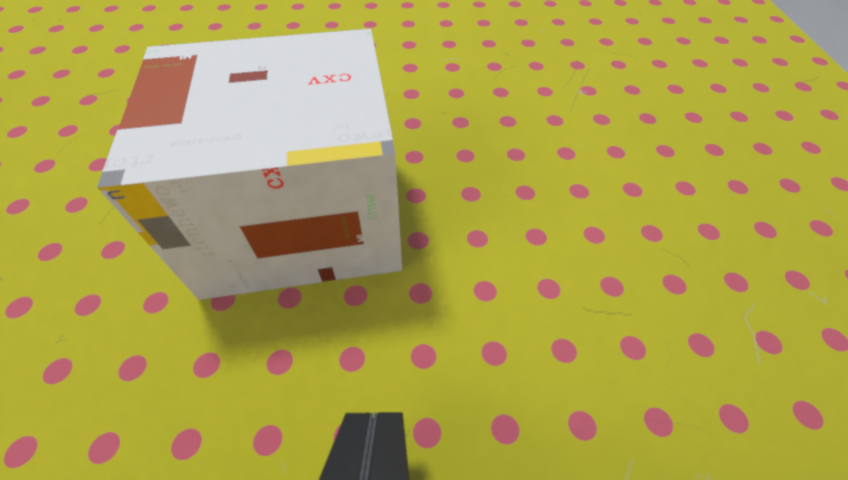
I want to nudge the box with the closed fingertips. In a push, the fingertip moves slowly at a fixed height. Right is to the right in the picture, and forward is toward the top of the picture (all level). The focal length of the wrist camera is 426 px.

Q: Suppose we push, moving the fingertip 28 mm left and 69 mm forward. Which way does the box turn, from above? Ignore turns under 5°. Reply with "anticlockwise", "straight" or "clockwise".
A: straight
